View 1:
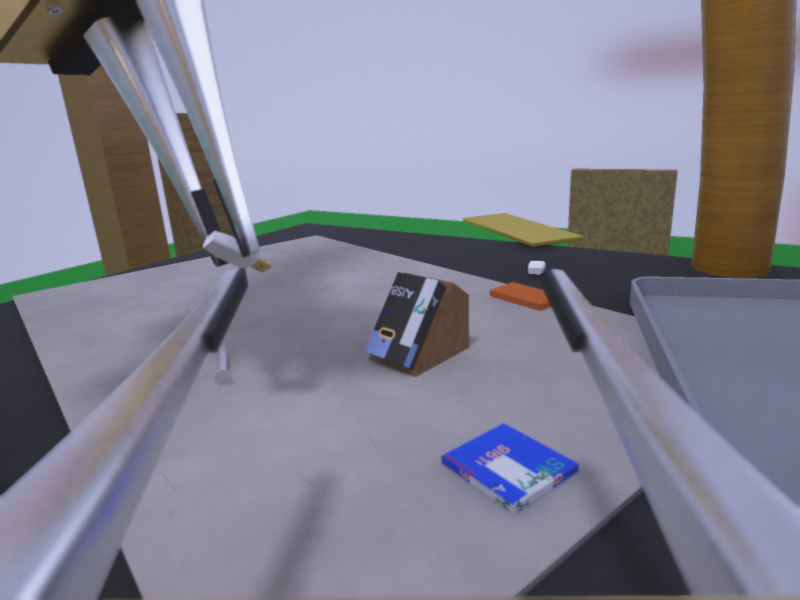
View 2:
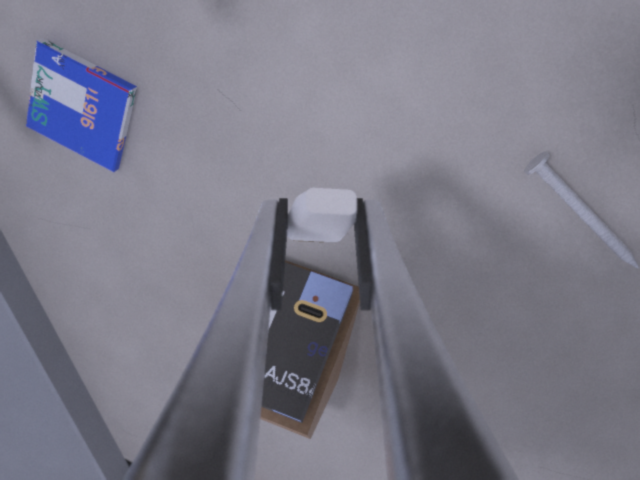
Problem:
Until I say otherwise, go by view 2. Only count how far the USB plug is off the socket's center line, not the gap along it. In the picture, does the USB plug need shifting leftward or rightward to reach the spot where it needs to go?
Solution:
It needs shifting leftward.
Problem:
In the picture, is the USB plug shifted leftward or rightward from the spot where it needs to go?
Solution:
It's shifted rightward.
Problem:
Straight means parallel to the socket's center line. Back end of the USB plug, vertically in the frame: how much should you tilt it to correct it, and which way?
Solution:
5°, up
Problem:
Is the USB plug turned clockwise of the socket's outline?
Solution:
No.
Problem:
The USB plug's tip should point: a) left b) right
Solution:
b
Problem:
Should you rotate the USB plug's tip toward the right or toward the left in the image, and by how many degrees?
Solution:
Toward the right, 13°
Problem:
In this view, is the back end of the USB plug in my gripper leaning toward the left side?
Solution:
No
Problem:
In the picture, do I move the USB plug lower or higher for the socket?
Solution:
Move it higher in the picture.
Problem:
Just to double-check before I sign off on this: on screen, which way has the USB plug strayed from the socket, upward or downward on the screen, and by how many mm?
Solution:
Downward, 2.5 mm
